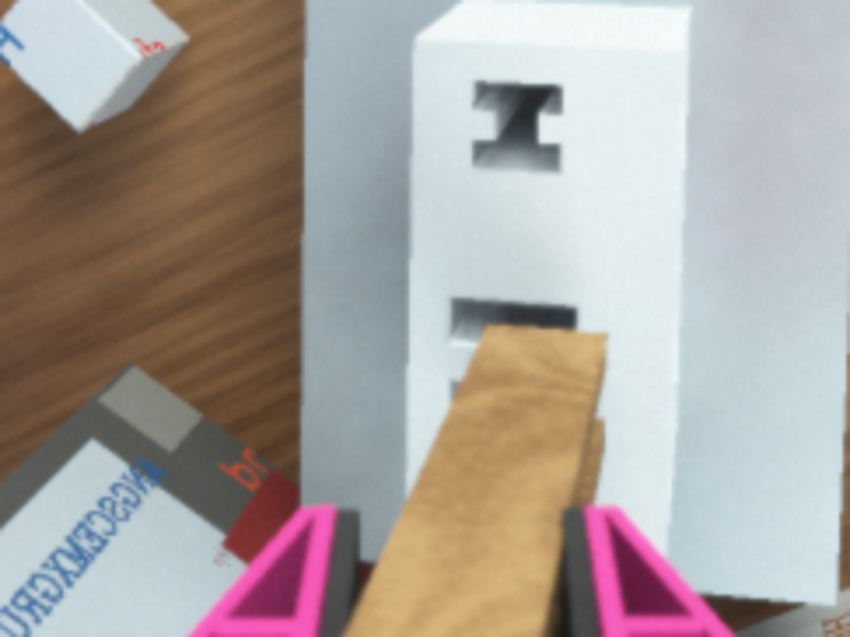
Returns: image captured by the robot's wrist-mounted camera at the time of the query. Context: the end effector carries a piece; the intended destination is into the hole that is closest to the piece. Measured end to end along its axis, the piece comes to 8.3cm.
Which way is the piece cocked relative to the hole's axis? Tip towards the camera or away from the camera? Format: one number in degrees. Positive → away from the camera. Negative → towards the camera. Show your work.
If it were straight, the piece would be seen about 22° from end-on
It's seen about 22° from end-on
Its tail end leans 22 - 22 = 0°
Answer: 0
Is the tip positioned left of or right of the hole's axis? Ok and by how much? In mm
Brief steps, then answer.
Tip at (545, 386), hole at (511, 366)
Gap along the axis ≈ 7.5 mm
Pushed straight in, it lands at (552, 366)
Its miss has a component of 38.3 px right
Scale that way ≈ 7.21 px/mm
Offset = 38.3 / 7.21 = 5.3 mm
Answer: 5.3 mm right
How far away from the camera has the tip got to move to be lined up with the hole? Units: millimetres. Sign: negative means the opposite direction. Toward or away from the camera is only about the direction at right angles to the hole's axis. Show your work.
Tip at (545, 386), hole at (511, 366)
Gap along the axis ≈ 7.5 mm
Pushed straight in, it lands at (552, 366)
Its miss has a component of 14.7 px towards the camera
Scale that way ≈ 6.87 px/mm
Offset = 14.7 / 6.87 = 2.1 mm
Answer: 2.1
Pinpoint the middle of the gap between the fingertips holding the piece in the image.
(460, 576)
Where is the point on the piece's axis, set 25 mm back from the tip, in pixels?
(521, 466)
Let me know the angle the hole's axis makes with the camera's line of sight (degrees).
22
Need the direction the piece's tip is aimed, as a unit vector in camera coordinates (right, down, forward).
[0.15, -0.09, 0.99]
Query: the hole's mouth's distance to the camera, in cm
22.1 cm
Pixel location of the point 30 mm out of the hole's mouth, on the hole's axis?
(477, 457)
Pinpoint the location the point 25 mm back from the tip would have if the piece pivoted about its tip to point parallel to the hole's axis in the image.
(521, 466)
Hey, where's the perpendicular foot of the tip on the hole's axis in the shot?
(503, 386)
